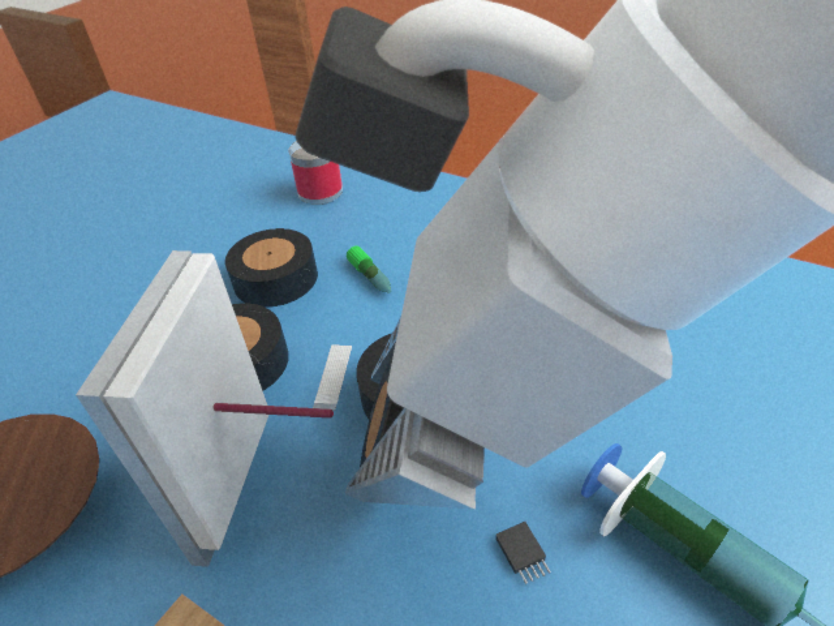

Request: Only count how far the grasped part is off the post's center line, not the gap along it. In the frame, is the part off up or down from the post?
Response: down
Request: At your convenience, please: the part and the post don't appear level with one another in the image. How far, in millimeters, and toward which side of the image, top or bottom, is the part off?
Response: Toward the bottom, 1.1 mm
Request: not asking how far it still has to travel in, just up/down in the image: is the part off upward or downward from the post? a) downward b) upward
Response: a
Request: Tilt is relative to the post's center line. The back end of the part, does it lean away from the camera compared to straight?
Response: Yes
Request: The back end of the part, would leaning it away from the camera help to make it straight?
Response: No
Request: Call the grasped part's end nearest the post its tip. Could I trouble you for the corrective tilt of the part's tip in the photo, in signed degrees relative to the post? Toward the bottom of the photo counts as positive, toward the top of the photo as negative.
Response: +11°
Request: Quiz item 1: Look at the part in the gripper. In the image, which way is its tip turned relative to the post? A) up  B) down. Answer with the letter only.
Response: A
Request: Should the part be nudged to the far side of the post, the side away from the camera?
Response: No
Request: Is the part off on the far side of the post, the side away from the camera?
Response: Yes
